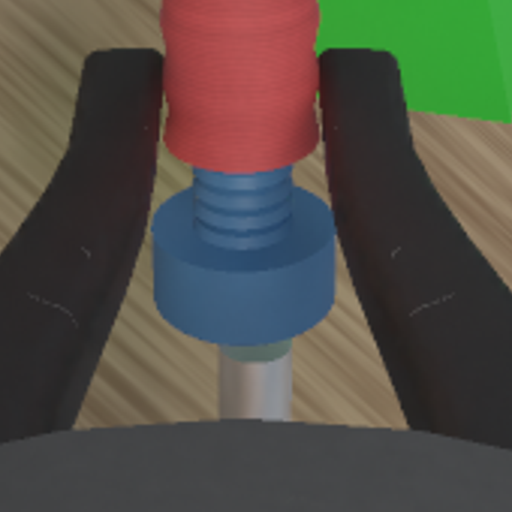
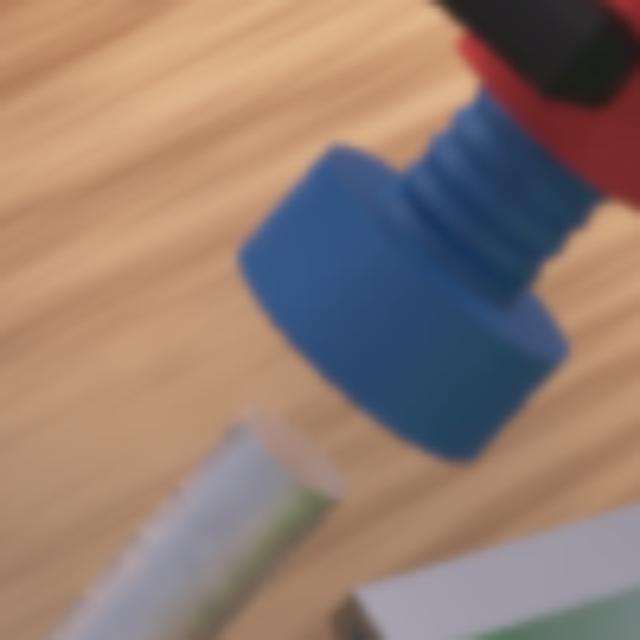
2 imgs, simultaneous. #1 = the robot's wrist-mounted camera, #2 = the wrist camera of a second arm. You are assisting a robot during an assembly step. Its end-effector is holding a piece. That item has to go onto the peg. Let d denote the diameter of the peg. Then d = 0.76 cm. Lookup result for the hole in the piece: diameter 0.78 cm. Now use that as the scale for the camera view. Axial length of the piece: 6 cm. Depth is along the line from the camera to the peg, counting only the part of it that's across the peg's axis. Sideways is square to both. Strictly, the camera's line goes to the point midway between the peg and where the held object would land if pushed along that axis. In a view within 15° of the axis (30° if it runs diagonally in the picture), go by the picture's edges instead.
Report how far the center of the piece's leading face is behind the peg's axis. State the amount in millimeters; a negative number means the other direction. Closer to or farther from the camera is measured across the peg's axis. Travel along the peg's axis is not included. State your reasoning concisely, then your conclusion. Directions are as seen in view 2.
View 2: leading end at (354,354), peg at (296,451)
View 1: leading end at (244,295), peg at (254,341)
Let g be the gap along the axis, d the offset away from view 2's camera, and s the offset to the right in view 2
s ≈ -1.1 mm
In view 2 it looks 6.4 mm out along the axis: 0.96 g + 0.29 d = 6.4
In view 1 it looks -1.1 mm across the axis (right is positive): -0.99 d - 0.15 s = -1.1
Solving: g = 6.3 mm, d = 1.3 mm
=> +1.3
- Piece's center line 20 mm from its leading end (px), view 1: (241,115)
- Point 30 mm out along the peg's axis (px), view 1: (256,74)
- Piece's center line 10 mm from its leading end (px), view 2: (467,228)
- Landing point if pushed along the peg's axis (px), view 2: (285,433)
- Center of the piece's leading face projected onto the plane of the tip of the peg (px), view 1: (244,349)
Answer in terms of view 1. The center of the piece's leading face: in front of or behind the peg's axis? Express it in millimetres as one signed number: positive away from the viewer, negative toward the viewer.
-1.3
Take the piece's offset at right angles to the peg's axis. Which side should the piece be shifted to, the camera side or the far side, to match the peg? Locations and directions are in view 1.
The far side, 1.3 mm.
